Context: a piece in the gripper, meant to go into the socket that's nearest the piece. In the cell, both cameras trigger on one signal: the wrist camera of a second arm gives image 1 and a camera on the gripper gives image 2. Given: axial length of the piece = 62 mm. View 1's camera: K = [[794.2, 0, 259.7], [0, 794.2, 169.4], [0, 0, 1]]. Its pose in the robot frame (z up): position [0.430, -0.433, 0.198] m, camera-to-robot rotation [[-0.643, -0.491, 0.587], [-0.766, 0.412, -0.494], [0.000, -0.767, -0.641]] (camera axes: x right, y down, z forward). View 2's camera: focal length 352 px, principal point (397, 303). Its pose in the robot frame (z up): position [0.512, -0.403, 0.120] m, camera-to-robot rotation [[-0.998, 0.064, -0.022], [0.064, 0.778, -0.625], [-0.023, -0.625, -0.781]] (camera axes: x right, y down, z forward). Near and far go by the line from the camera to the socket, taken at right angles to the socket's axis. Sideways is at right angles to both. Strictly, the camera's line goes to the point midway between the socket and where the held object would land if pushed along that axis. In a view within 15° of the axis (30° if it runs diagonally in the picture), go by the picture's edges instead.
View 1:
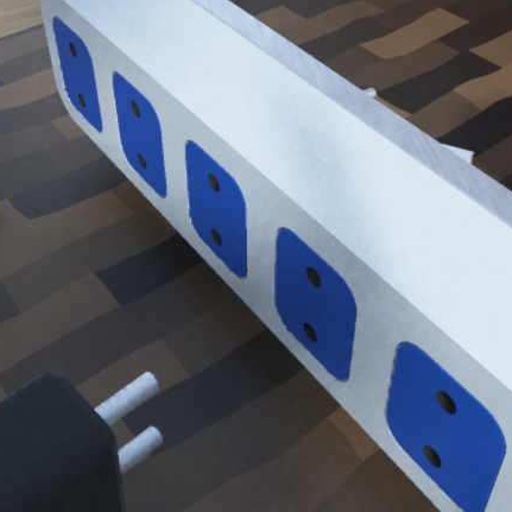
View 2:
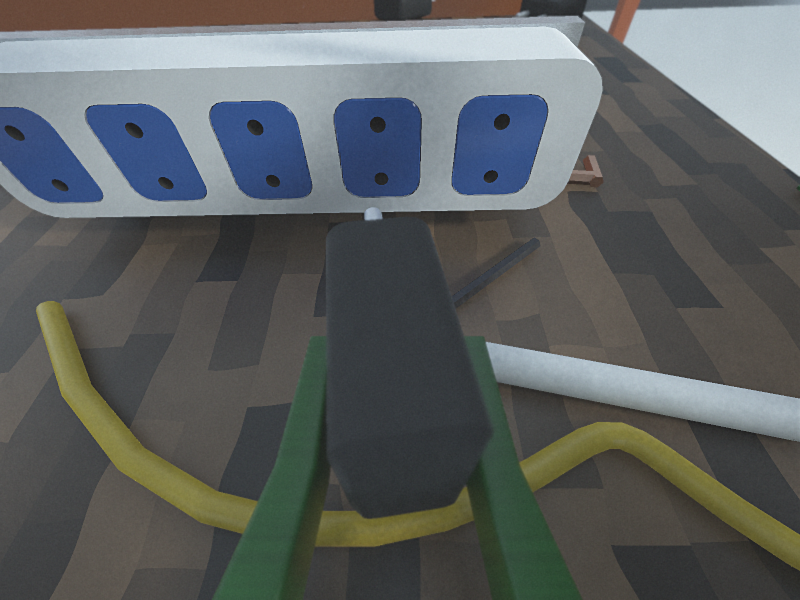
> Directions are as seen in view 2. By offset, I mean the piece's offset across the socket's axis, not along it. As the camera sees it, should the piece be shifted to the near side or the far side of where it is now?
the near side

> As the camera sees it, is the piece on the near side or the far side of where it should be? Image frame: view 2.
the far side
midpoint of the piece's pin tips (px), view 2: (374, 242)
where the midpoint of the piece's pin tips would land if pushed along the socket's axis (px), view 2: (379, 163)
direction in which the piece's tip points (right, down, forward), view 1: [0.72, -0.42, 0.55]

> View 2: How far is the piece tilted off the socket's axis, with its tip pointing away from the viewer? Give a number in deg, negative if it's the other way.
3
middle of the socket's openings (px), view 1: (311, 305)
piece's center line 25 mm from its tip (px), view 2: (385, 313)
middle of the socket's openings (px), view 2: (379, 153)

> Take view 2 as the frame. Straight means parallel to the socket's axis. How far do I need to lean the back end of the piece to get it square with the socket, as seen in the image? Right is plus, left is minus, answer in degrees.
-8°

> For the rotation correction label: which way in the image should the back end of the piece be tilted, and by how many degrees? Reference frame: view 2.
Left, 8°

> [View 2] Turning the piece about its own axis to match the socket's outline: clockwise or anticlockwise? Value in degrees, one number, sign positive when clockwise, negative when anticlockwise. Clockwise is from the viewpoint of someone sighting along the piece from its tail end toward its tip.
-1
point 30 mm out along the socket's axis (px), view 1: (200, 371)
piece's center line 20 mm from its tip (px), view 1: (73, 469)
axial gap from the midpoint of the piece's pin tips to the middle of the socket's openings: 41 mm
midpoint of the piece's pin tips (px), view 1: (155, 407)
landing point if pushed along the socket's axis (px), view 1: (310, 315)
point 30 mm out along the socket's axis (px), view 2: (376, 207)

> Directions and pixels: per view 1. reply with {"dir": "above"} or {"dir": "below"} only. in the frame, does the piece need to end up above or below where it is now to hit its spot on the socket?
{"dir": "above"}

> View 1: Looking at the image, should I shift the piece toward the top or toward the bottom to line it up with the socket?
Shift it toward the top of the image.
